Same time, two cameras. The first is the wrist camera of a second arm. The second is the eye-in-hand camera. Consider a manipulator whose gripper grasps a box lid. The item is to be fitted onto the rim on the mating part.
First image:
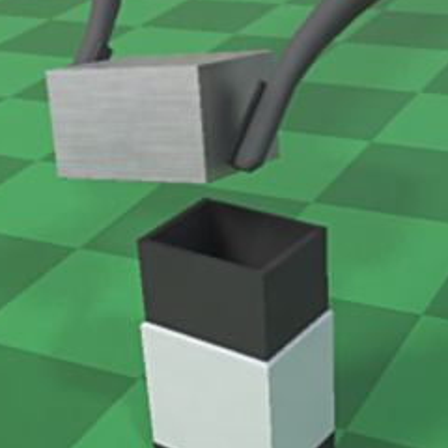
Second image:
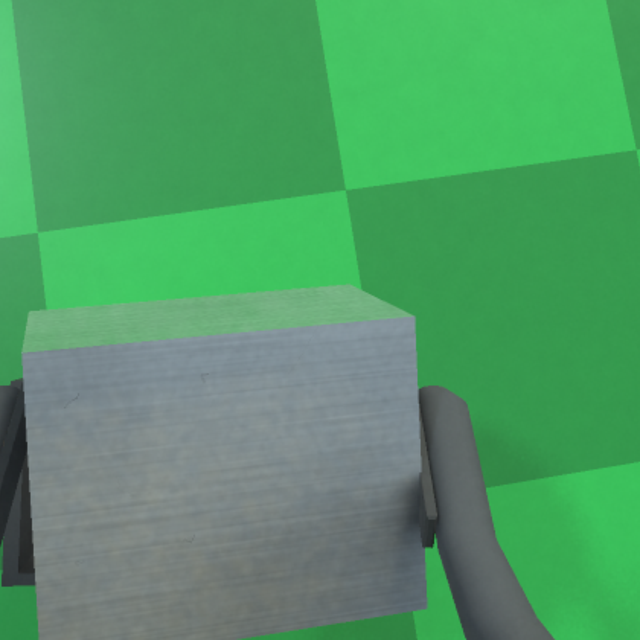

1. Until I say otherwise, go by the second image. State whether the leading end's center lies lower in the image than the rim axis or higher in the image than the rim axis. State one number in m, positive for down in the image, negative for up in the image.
-0.009
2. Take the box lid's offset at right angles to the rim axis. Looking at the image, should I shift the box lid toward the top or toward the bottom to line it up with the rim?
Shift it toward the bottom of the image.
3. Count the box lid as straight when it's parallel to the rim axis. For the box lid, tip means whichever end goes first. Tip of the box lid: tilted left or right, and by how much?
Left by 8°
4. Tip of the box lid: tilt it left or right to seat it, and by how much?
Right by 8°
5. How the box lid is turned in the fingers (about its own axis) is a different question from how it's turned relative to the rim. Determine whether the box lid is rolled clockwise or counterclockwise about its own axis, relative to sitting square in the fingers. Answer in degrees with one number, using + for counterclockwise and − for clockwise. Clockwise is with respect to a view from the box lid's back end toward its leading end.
3
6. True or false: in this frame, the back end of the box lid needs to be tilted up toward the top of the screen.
True
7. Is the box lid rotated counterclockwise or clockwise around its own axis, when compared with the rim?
Counterclockwise
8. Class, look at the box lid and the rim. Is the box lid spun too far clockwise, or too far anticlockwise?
anticlockwise
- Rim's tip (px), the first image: (231, 233)
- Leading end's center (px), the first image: (169, 168)
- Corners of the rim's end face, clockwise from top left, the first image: (136, 240), (204, 196), (327, 227), (262, 276)
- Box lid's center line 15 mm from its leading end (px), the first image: (163, 93)
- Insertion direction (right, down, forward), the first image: [0.08, 0.86, 0.51]
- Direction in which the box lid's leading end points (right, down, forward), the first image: [0.08, 0.95, 0.30]
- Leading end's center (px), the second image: (201, 421)
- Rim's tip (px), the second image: (136, 481)
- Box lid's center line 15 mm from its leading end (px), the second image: (223, 464)
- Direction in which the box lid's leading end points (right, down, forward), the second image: [-0.22, -0.03, 0.98]
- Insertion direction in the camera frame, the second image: [-0.07, 0.15, 0.99]
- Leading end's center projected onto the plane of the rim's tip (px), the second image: (201, 408)
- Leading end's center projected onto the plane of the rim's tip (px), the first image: (176, 242)
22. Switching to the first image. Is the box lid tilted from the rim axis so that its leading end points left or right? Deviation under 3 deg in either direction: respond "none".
none
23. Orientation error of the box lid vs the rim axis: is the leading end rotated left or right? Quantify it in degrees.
0 deg
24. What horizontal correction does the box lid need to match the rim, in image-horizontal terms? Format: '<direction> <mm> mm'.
right 12 mm
